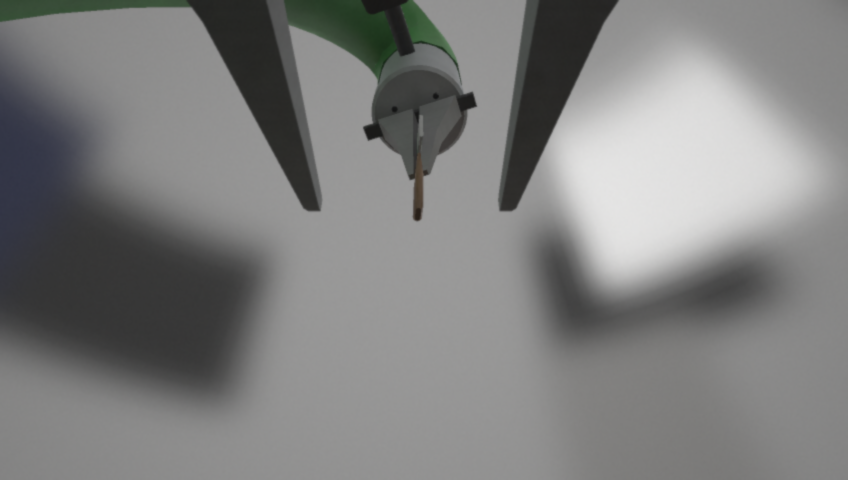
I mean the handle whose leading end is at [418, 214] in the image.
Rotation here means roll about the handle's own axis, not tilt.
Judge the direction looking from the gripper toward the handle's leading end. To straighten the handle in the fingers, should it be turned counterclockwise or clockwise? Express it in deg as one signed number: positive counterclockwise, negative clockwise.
-24
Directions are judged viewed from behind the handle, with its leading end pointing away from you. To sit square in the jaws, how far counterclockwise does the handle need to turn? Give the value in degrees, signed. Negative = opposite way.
-24
